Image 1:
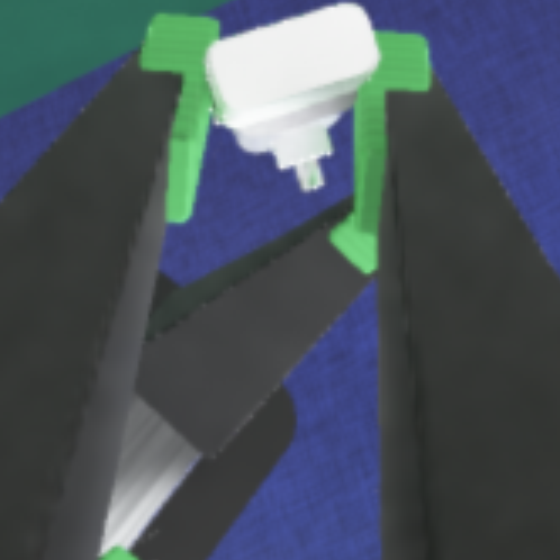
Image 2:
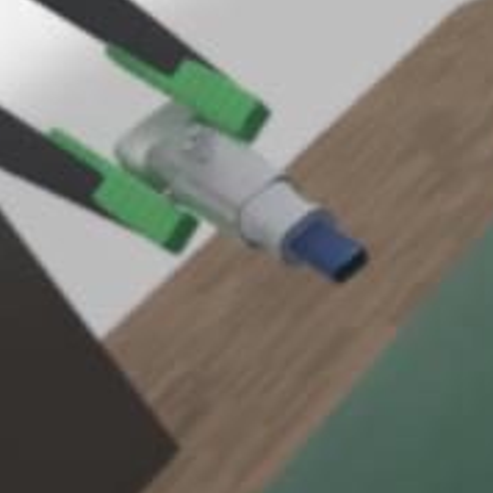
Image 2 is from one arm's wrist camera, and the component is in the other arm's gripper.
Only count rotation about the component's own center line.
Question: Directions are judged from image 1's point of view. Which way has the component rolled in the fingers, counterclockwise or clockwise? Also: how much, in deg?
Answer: counterclockwise, 22°
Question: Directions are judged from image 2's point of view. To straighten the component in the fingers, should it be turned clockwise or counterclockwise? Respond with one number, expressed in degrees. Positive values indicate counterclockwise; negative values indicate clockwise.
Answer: 22
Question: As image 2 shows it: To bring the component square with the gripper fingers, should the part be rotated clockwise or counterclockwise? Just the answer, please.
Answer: counterclockwise
